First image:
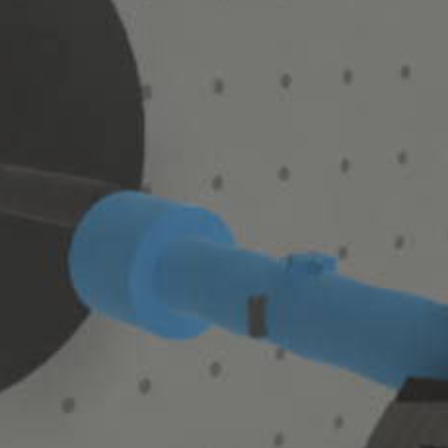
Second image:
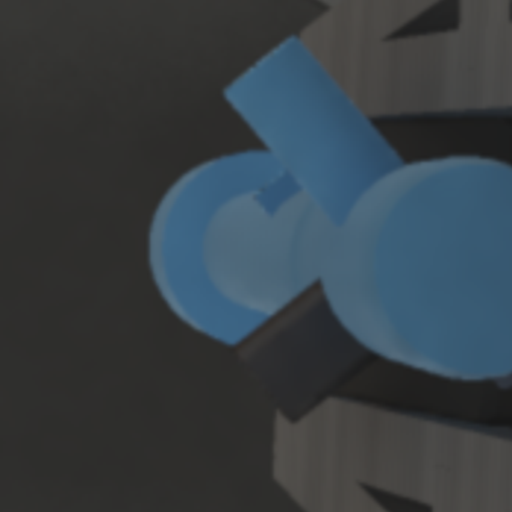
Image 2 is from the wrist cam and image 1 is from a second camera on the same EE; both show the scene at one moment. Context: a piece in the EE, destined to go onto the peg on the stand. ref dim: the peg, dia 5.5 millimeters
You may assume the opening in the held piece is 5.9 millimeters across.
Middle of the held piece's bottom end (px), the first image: (121, 253)
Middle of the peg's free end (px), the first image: (108, 208)
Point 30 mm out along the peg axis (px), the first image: (325, 251)
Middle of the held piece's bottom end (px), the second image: (242, 248)
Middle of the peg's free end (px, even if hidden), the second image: (256, 302)
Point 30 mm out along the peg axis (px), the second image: (282, 354)
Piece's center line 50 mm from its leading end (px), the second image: (367, 259)
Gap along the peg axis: 3.8 mm
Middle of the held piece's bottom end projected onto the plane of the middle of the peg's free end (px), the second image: (240, 244)
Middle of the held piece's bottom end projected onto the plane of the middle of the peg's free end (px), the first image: (98, 248)
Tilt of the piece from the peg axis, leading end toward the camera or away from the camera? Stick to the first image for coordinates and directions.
Away
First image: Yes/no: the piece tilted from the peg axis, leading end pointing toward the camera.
No
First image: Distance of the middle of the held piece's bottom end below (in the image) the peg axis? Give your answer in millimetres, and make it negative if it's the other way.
4.3
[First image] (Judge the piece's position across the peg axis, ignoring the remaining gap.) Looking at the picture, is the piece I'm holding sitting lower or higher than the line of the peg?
lower
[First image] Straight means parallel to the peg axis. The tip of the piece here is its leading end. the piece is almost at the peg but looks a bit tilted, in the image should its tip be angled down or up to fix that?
its tip should be angled down.
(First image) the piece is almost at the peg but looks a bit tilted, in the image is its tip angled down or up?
its tip is angled up.
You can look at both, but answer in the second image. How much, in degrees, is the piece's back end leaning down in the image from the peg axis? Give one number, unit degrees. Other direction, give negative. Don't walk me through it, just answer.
-4
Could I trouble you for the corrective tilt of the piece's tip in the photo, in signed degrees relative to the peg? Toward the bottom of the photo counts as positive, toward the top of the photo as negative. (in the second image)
-4°
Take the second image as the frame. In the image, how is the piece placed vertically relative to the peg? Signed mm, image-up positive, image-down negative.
+4.2 mm
